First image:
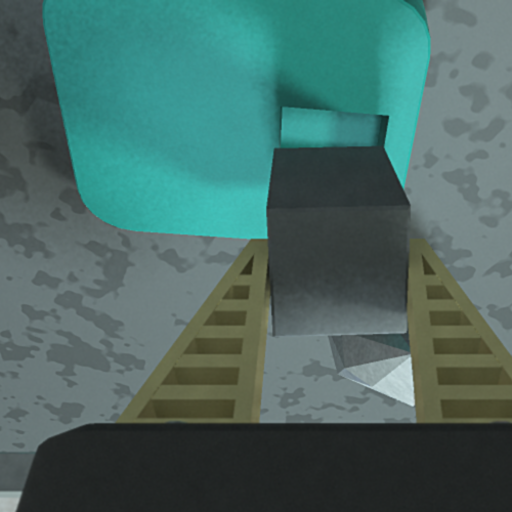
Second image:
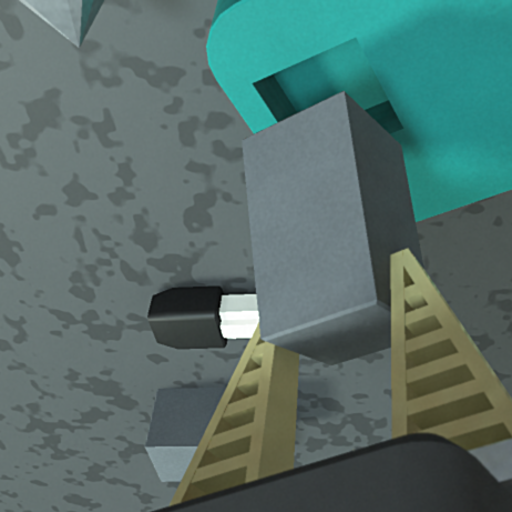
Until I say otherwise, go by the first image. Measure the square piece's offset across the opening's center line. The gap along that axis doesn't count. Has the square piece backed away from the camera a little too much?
Yes
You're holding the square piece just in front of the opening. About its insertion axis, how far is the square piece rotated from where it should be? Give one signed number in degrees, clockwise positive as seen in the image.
-5°
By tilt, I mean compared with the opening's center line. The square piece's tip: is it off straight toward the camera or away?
Away, by 21°.
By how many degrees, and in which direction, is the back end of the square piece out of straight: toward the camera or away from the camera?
21°, toward the camera
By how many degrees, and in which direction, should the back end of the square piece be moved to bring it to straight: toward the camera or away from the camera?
21°, away from the camera
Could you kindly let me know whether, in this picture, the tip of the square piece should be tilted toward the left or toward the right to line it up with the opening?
The tip should be tilted toward the right.
